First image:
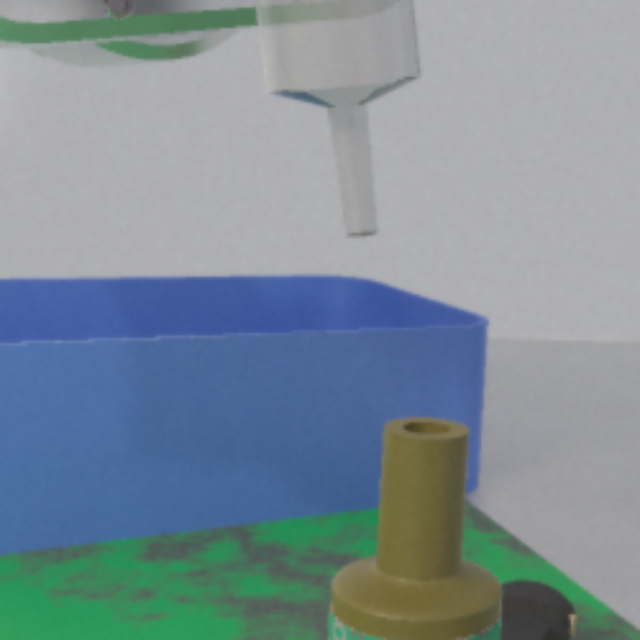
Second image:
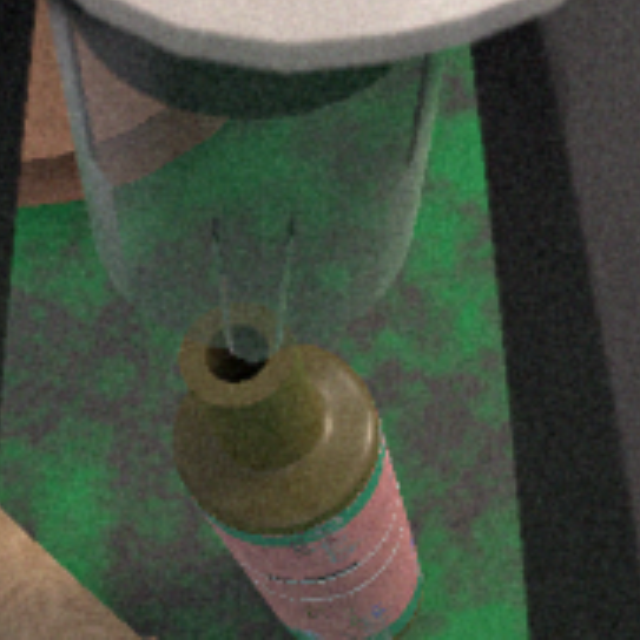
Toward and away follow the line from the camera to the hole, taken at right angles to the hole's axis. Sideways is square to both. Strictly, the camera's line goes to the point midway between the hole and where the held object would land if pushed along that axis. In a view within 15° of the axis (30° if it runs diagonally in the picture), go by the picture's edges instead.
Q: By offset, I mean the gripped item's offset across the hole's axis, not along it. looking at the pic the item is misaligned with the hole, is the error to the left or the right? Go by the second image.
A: to the right

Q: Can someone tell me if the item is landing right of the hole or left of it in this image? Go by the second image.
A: It's landing right of it.

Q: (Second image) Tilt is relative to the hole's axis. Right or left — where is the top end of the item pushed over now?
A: It is pushed over to the right.

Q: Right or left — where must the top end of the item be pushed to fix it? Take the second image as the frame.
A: It must be pushed to the left.

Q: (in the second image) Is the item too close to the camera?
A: Yes.

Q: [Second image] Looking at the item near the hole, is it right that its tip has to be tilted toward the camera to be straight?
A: Yes

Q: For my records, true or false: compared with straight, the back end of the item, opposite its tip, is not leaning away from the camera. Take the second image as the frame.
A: True
